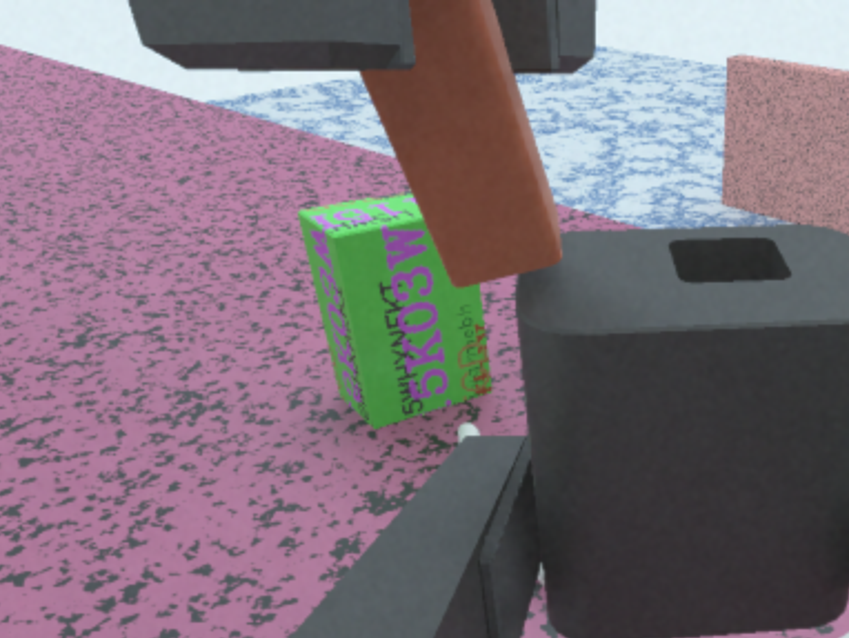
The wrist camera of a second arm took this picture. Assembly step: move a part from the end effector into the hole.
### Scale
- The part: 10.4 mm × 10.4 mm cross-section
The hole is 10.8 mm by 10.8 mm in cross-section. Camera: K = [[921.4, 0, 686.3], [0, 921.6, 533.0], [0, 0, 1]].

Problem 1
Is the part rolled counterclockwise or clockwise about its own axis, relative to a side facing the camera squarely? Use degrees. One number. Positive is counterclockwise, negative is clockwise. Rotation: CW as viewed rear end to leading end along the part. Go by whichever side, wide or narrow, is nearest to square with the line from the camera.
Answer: -10
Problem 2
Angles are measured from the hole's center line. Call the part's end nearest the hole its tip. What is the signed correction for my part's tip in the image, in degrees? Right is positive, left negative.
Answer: -12°
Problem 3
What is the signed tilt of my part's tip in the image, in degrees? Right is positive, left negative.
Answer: 12°
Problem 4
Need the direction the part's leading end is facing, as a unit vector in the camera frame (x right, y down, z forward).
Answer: [0.18, 0.64, 0.74]
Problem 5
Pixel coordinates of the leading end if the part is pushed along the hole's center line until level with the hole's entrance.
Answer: [508, 266]
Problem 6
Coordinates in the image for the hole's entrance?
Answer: [728, 259]
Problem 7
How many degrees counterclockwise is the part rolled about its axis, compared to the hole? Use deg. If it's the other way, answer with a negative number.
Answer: 0
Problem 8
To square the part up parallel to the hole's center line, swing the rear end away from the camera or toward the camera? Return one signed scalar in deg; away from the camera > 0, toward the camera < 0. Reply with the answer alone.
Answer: 10
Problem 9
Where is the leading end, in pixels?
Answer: [506, 246]
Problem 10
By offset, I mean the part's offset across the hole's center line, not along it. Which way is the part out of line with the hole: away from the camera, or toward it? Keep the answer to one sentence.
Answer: It is out of line toward the camera.
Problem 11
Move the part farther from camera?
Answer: Yes
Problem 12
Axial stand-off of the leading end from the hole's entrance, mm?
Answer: 2.0 mm
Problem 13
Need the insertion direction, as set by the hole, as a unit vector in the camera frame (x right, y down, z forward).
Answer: [-0.02, 0.78, 0.62]
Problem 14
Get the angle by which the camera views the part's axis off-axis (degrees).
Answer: 62
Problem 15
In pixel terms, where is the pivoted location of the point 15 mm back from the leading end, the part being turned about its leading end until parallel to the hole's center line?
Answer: [487, 70]
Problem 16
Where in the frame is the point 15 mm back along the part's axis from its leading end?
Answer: [446, 84]
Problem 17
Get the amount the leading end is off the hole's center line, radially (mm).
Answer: 21.1
